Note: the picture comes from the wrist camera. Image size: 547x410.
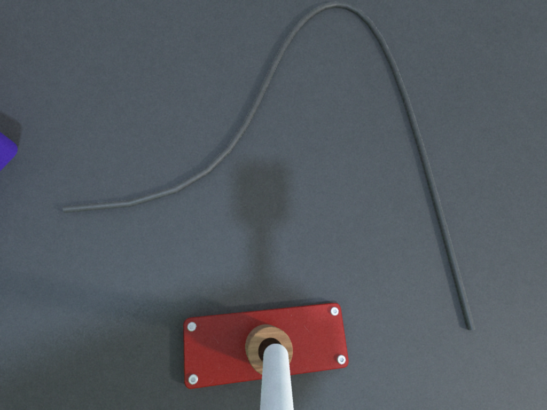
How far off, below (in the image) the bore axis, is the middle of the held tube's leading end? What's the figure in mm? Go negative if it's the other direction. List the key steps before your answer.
Tip at (275, 355), bore at (270, 351)
Gap along the axis ≈ 2.5 mm
Pushed straight in, it lands at (275, 355)
Its miss has a component of 4.3 px toward the bottom of the picture
Scale that way ≈ 1.85 px/mm
Offset = 4.3 / 1.85 = 2.3 mm
=> 2.3
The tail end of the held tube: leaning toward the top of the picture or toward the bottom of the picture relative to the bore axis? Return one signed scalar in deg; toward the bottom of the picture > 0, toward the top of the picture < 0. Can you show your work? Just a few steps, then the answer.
Tip at (275, 355)
30 mm back along its center line: (276, 385)
If it were straight, that would be at (285, 365)
The difference has a component of 20.0 px toward the bottom of the picture
At about 2.28 px/mm, that's 20.0 / 2.28 = 8.8 mm
Its tail end leans asin(8.8 / 30) = 17° that way, so its tip points toward the top of the picture
=> 17
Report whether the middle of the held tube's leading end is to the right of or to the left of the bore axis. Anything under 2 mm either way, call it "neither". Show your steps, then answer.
Tip at (275, 355), bore at (270, 351)
Gap along the axis ≈ 2.5 mm
Pushed straight in, it lands at (275, 355)
Its miss has a component of 4.6 px right
Scale that way ≈ 1.68 px/mm
Offset = 4.6 / 1.68 = 2.7 mm
=> right
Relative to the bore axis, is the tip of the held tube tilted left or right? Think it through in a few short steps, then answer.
Tip at (275, 355)
30 mm back along its center line: (276, 385)
If it were straight, that would be at (285, 365)
The difference has a component of 8.7 px left
At about 2.02 px/mm, that's 8.7 / 2.02 = 4.3 mm
Its tail end leans asin(4.3 / 30) = 8° that way, so its tip points right
=> right
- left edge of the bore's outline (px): (258, 351)
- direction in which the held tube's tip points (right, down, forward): [0.01, -0.01, 1.00]
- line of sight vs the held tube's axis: 25 degrees
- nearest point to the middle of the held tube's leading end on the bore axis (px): (271, 351)
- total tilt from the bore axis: 19 degrees
